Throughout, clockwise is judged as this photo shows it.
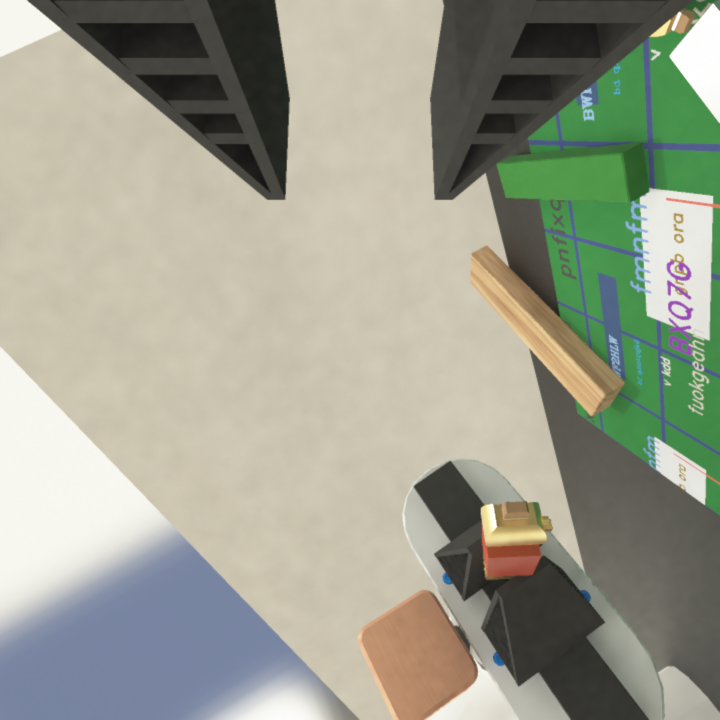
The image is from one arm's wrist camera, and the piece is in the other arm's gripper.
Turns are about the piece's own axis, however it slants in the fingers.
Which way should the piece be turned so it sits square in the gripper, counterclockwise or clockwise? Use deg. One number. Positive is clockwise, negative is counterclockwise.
-29
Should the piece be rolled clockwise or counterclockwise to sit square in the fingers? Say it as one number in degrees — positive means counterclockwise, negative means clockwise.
+29
